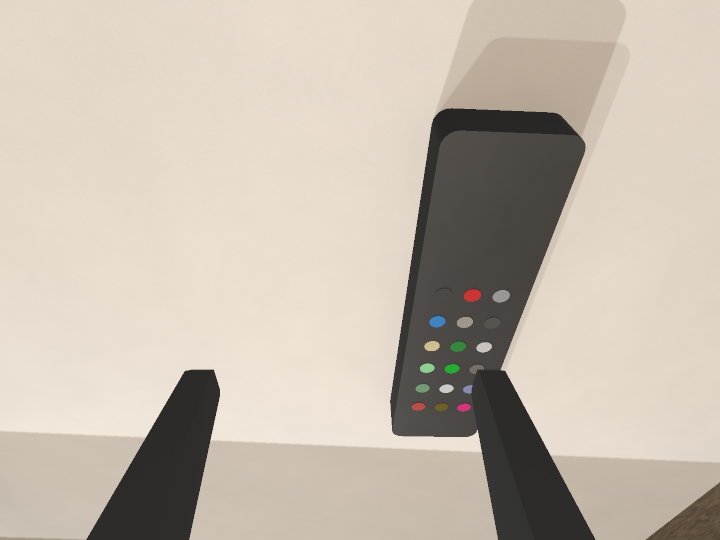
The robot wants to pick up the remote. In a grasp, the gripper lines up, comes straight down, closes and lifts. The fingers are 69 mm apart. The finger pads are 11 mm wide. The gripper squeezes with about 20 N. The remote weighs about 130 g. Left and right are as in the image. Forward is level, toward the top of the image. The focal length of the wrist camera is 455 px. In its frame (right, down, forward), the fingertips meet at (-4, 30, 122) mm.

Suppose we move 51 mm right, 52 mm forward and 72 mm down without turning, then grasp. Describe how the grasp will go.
The fingers miss it, and close on air.
